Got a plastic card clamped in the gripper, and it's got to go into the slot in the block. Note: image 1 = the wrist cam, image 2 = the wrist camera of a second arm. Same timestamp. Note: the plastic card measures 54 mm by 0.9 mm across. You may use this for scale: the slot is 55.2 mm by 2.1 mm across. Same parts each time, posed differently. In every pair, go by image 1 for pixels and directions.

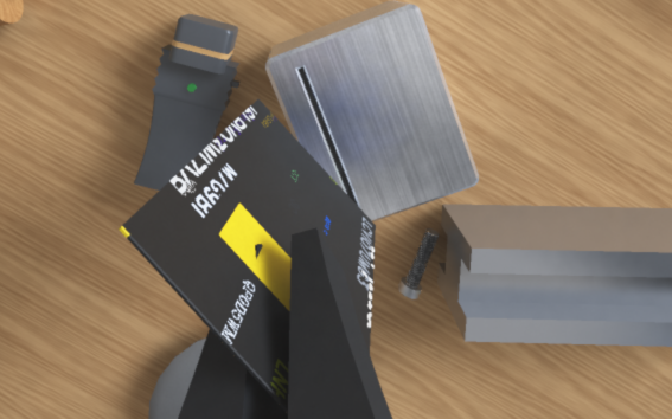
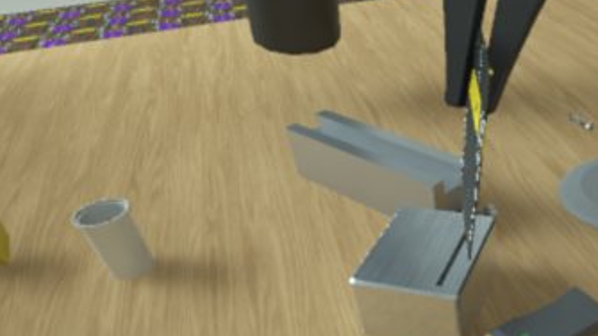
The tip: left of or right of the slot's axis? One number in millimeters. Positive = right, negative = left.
-5
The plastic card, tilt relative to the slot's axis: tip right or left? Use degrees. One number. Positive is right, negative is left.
10
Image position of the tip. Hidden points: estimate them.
x=315, y=162

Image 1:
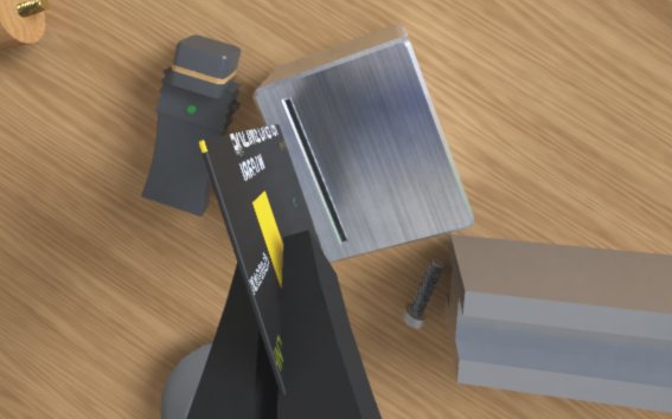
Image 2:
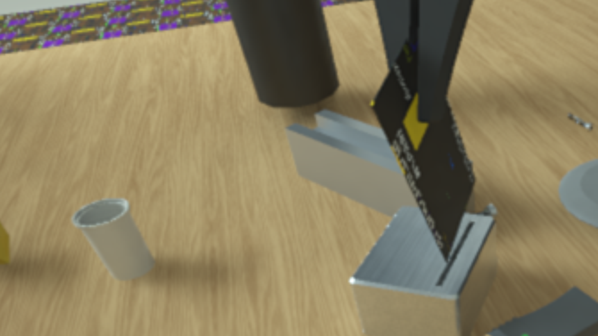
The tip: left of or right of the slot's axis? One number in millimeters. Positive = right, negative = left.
0
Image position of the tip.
x=305, y=205

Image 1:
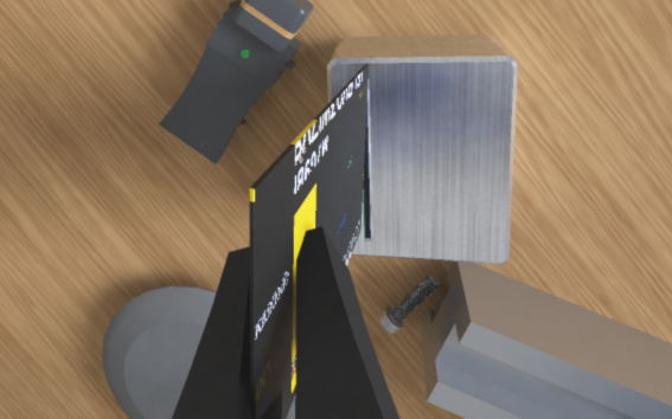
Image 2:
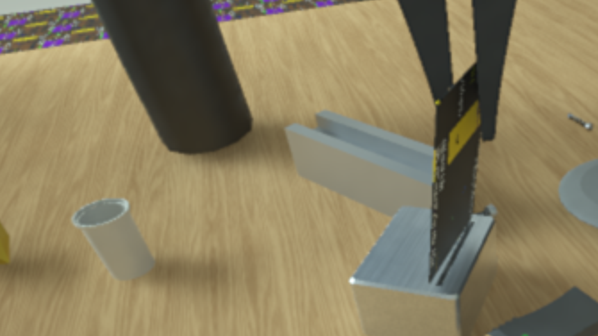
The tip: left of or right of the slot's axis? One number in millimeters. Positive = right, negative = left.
-1
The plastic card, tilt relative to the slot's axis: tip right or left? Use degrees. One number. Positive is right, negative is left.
9
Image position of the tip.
x=363, y=149

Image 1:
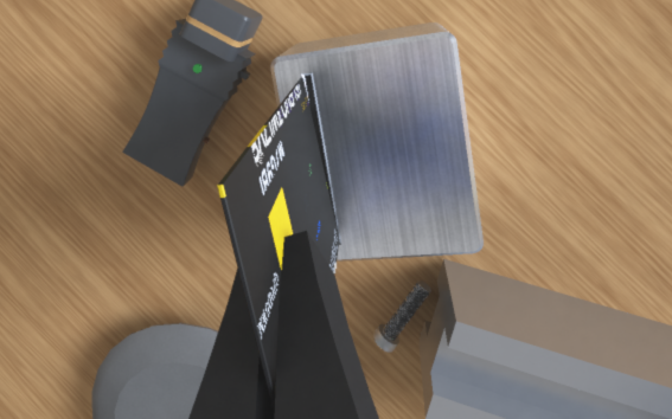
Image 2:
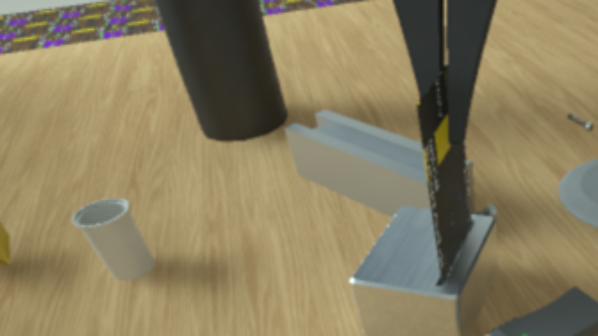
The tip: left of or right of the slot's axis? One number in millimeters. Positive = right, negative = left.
-1
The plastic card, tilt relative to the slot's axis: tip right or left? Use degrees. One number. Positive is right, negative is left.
-1
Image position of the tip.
x=320, y=160

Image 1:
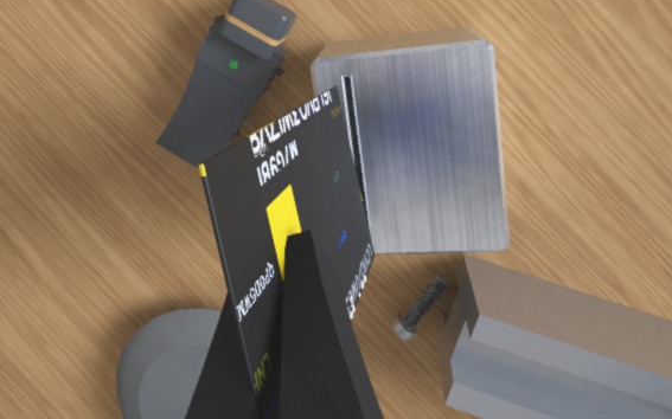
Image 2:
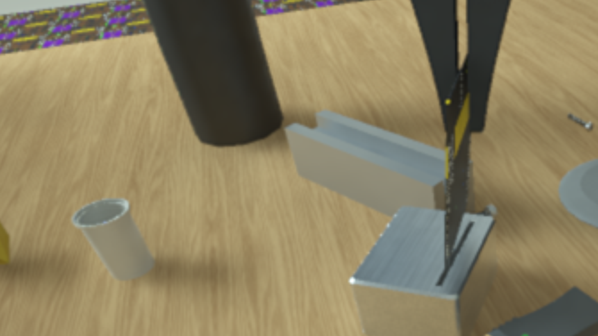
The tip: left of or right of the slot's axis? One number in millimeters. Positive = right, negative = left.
0
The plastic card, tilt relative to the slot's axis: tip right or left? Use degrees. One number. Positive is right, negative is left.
9
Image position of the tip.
x=354, y=171

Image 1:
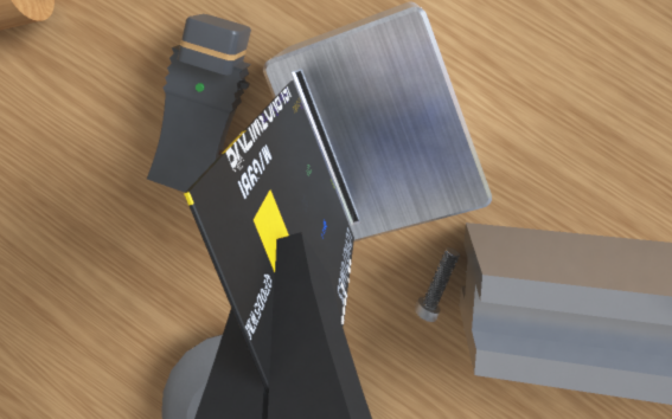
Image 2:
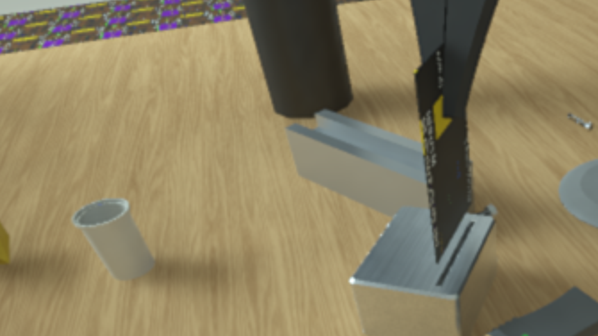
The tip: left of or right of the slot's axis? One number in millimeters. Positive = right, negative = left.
0
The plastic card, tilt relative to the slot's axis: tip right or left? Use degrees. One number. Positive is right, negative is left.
0
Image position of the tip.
x=322, y=160
